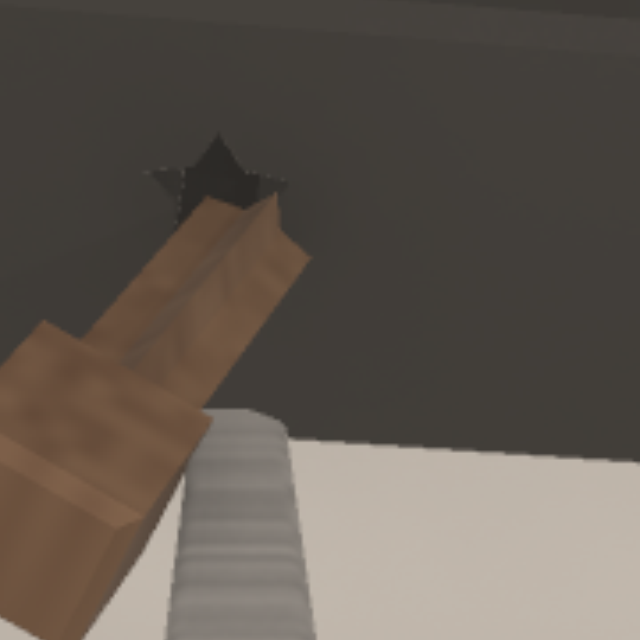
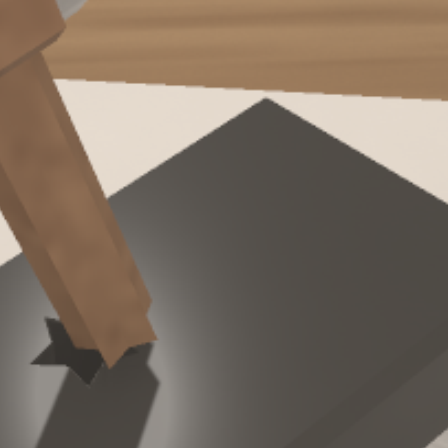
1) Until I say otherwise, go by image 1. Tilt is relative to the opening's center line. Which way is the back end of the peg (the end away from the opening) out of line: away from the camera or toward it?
Toward it
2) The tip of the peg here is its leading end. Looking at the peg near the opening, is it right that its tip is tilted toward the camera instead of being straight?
No
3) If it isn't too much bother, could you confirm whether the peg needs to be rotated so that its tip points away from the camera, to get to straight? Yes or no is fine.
No
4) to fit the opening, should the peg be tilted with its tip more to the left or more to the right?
left
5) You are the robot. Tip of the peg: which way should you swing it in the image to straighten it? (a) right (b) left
b
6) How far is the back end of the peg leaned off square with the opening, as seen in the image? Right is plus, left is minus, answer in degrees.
-15.6°
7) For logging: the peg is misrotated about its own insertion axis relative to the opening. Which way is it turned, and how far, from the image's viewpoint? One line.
clockwise 20.6 degrees
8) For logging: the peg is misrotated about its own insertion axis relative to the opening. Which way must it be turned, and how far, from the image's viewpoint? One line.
counterclockwise 20.6 degrees
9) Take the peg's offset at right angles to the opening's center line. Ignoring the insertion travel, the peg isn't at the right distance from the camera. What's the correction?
Bring it closer to the camera.
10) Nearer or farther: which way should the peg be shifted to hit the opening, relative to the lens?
Nearer
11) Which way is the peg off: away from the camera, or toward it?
away
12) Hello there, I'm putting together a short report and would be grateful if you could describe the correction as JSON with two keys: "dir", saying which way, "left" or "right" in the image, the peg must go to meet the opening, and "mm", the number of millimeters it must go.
{"dir": "left", "mm": 3}
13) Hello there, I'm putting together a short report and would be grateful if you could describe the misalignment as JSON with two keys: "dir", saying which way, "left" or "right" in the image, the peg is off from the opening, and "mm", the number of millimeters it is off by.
{"dir": "right", "mm": 3}
